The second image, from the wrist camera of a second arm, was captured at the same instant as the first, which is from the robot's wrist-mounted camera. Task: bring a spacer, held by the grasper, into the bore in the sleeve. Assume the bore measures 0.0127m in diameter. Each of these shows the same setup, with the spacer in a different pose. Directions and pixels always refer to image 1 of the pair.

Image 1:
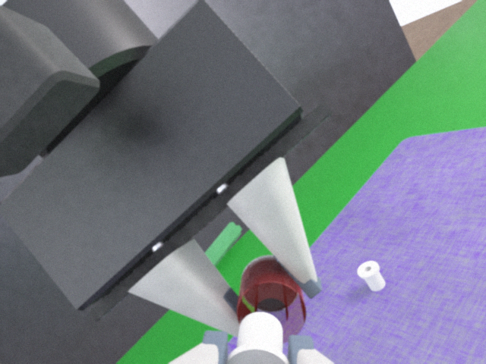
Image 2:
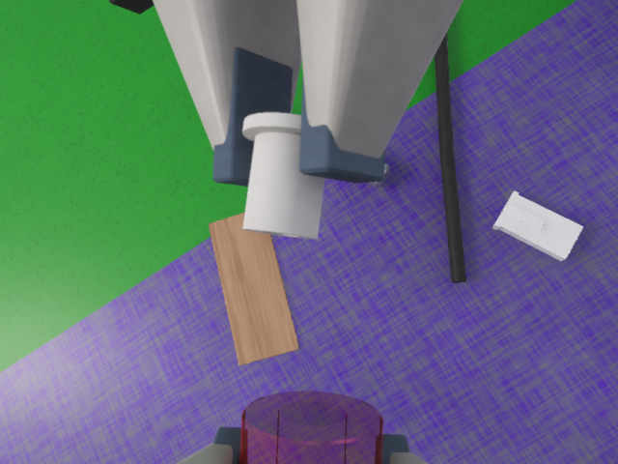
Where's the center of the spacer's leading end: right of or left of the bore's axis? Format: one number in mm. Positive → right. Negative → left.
-3.4

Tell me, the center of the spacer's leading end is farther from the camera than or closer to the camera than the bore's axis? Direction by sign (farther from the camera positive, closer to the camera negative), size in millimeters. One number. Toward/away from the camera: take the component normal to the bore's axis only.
-13.1

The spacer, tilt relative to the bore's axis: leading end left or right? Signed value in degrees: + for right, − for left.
+2
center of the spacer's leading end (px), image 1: (260, 330)
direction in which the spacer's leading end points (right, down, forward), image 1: [0.09, -0.27, 0.96]

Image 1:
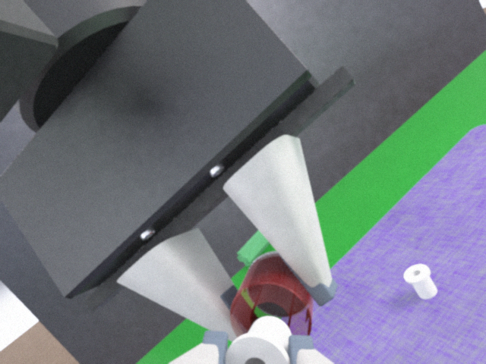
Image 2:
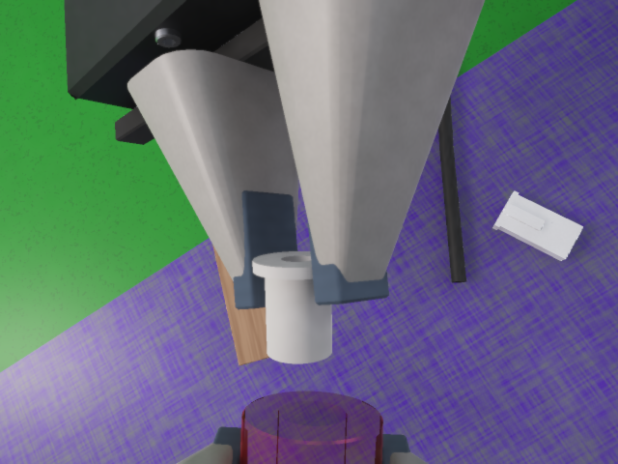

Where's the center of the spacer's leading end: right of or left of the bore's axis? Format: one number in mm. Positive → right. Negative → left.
+1.5

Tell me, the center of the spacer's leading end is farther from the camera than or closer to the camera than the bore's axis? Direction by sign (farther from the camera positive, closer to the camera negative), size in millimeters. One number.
-2.3

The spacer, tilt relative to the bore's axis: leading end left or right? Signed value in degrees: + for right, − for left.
+5
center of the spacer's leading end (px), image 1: (270, 337)
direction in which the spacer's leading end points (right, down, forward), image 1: [0.27, -0.06, 0.96]
